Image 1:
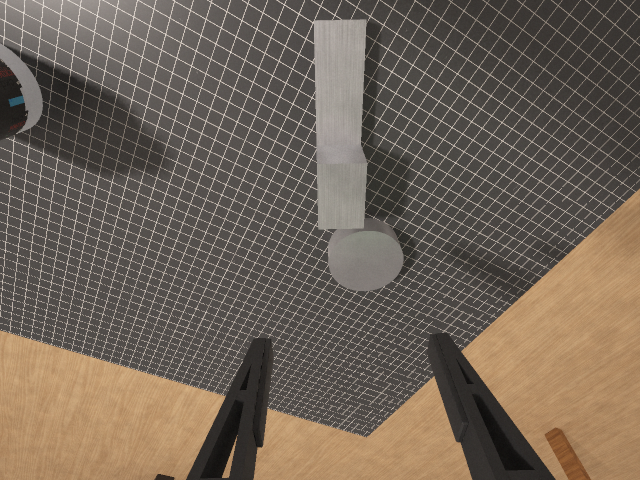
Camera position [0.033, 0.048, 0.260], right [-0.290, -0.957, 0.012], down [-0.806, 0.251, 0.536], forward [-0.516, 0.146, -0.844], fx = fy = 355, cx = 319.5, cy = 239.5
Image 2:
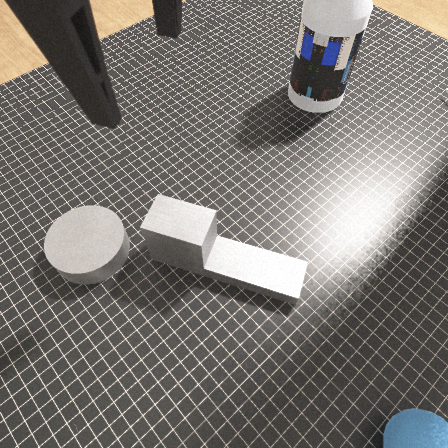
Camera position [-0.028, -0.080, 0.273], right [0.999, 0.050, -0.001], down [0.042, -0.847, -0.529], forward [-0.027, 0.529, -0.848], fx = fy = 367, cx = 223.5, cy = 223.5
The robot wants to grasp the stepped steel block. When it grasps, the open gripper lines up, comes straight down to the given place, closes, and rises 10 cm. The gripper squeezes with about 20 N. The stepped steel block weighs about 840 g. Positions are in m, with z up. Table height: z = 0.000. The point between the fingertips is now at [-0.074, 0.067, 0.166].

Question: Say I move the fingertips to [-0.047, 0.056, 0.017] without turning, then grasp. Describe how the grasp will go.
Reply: It's held firmly, and lifts cleanly.
